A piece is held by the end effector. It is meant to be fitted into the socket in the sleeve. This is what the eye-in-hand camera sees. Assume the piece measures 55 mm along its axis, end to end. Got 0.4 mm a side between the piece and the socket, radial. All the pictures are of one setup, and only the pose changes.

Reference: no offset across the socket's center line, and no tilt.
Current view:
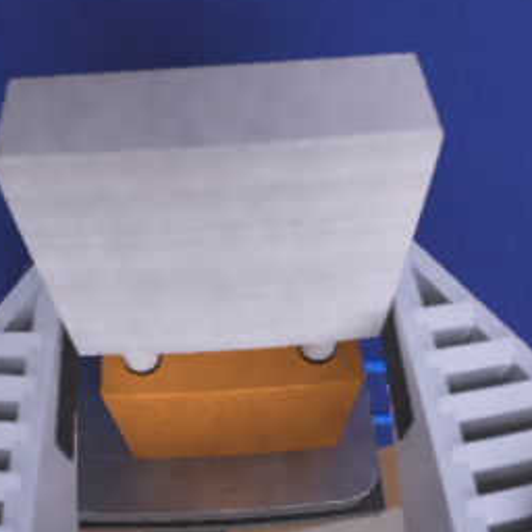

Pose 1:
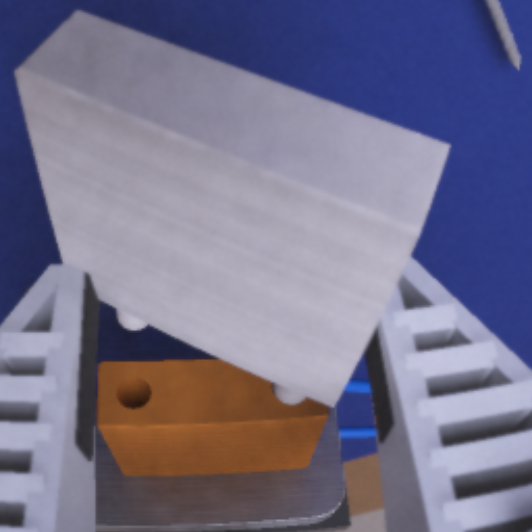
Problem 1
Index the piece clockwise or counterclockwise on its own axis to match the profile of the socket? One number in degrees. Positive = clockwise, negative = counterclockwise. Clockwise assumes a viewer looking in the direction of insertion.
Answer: -29
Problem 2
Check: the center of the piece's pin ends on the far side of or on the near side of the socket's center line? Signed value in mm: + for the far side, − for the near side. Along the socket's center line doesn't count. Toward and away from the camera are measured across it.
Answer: 0.0
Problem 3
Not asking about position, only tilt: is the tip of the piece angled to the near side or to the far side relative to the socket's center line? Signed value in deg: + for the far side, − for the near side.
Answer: 0
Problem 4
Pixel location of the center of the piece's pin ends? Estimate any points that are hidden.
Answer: x=210, y=353
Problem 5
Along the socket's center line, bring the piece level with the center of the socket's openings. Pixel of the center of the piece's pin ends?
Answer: x=212, y=390

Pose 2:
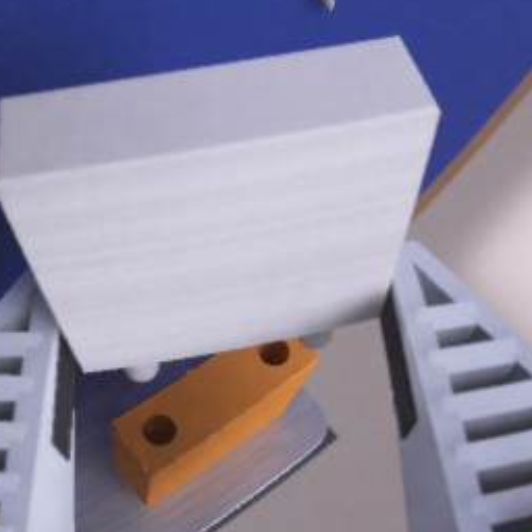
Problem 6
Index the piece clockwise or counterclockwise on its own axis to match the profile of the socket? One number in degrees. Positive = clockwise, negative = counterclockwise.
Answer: -28
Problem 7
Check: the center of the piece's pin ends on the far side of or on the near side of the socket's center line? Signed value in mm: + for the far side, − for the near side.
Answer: -2.1
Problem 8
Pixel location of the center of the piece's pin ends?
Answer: x=229, y=352
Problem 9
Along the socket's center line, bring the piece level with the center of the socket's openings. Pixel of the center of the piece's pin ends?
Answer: x=212, y=399
